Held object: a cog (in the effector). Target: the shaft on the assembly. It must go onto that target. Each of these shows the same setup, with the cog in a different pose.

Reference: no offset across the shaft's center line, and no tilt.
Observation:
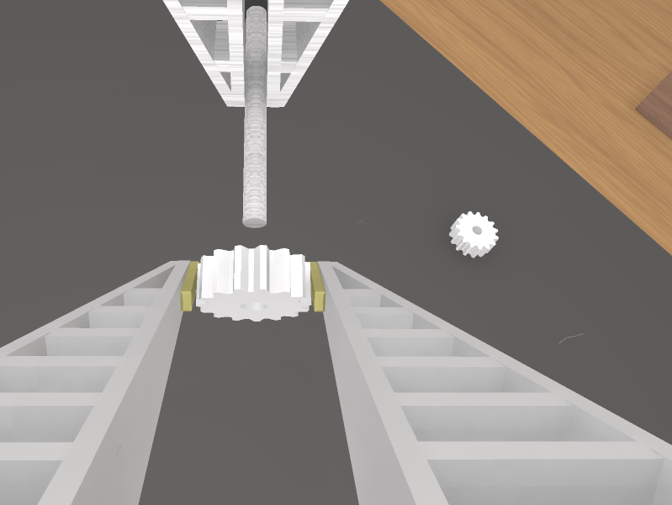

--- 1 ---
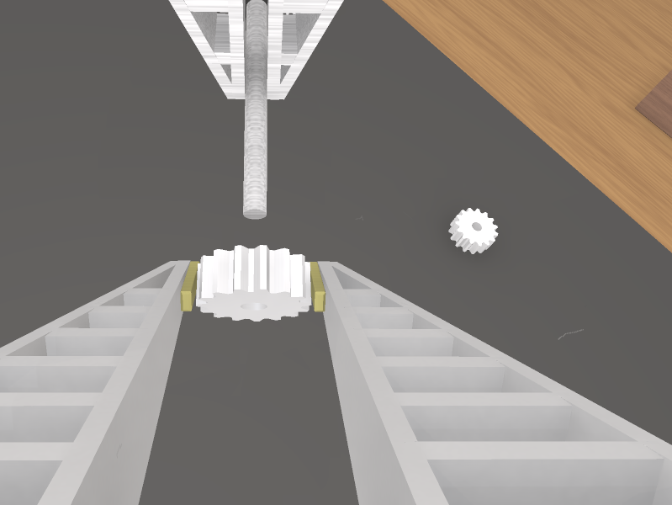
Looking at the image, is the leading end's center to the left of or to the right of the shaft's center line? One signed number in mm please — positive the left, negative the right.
0

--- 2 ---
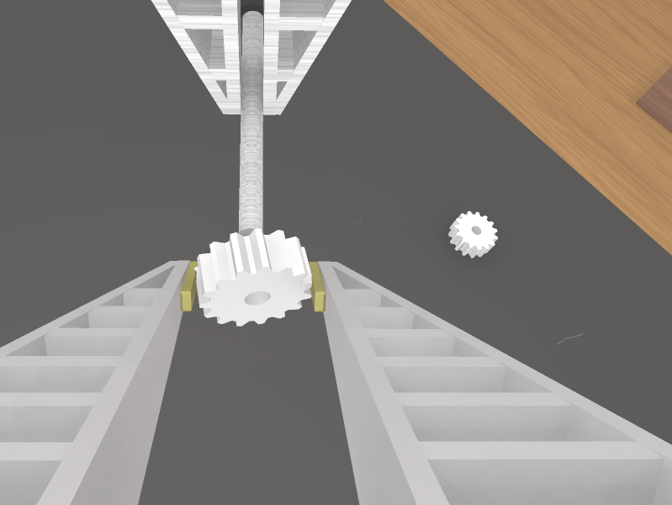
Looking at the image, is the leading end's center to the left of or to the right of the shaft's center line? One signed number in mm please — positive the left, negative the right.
0

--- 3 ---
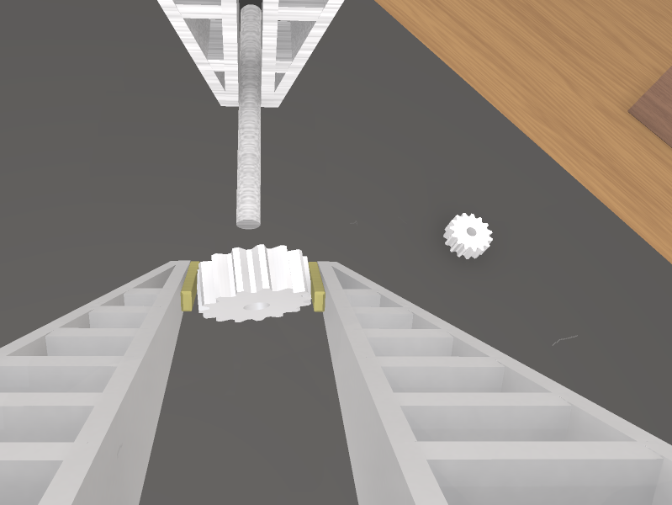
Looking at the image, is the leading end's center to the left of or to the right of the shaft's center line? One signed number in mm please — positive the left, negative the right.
-1

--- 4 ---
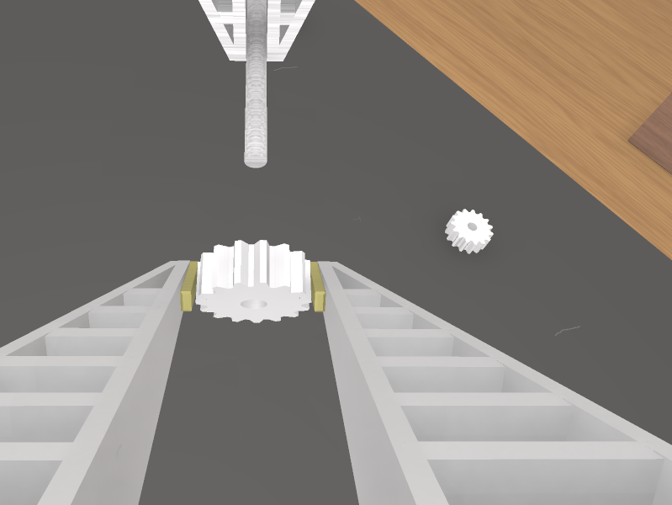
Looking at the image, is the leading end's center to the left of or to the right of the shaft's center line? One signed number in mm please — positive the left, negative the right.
0

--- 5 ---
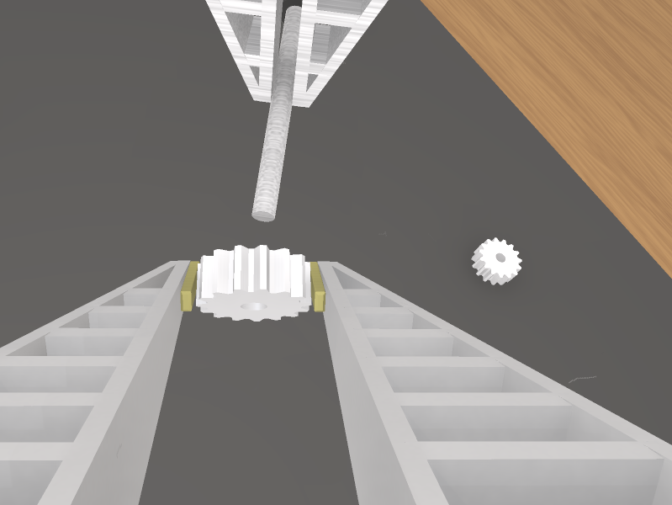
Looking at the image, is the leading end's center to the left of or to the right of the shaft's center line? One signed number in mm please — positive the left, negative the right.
0
